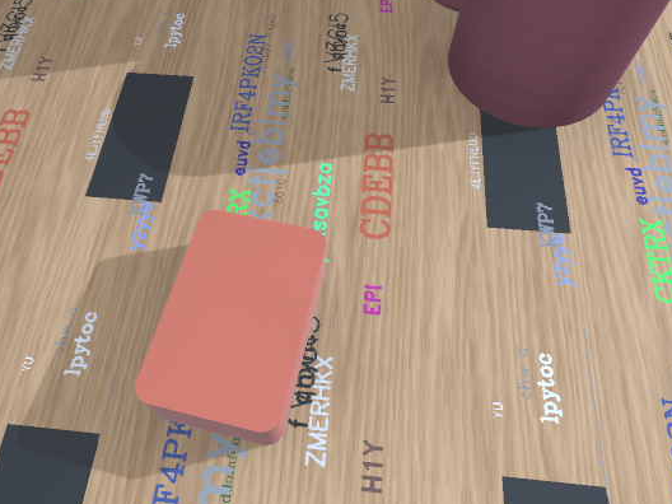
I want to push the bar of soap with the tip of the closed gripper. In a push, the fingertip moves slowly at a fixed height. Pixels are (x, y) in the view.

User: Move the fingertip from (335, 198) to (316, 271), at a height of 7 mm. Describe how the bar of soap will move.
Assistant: It slides, and turns clockwise by about 10° (seen from above).
